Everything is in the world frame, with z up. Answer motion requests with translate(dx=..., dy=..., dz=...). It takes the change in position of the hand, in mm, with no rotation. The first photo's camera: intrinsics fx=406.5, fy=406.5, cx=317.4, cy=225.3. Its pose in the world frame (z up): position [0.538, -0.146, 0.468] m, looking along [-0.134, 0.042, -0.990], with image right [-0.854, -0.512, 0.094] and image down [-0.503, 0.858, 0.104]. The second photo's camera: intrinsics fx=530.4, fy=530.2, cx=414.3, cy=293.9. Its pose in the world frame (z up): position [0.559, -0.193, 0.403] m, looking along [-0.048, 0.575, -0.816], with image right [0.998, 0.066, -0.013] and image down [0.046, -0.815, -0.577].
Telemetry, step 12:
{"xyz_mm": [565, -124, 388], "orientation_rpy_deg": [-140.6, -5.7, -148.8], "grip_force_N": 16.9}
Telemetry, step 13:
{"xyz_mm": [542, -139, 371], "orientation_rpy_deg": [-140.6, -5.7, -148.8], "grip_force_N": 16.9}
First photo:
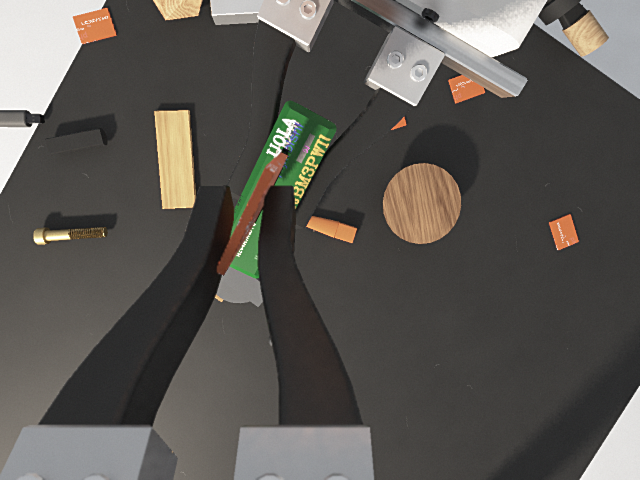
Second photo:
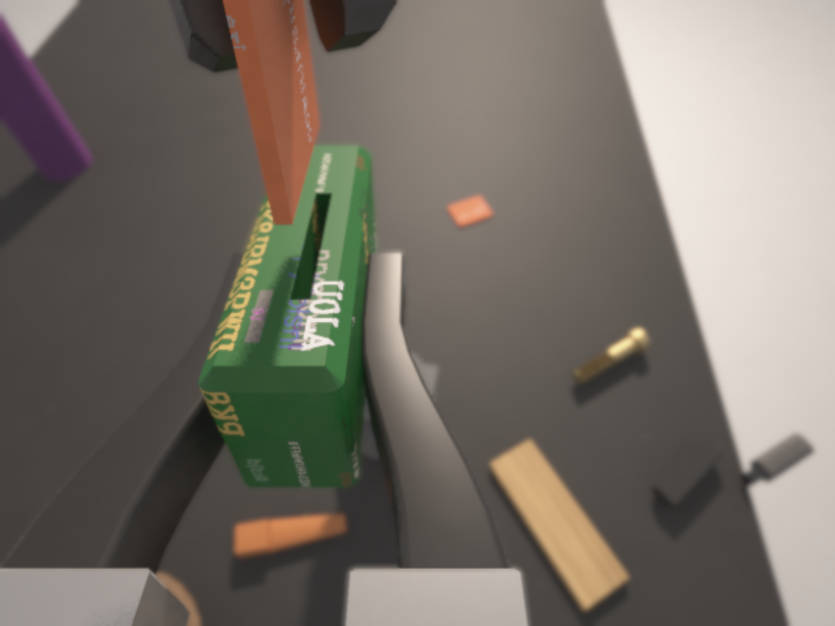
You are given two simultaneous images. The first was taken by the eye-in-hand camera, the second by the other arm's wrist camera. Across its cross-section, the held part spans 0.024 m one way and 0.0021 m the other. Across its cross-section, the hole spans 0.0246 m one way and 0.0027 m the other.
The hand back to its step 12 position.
translate(dx=23, dy=15, dz=17)

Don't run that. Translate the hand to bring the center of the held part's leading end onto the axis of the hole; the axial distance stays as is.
translate(dx=0, dy=0, dz=0)

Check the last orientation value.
[-140.6, -5.7, -148.8]
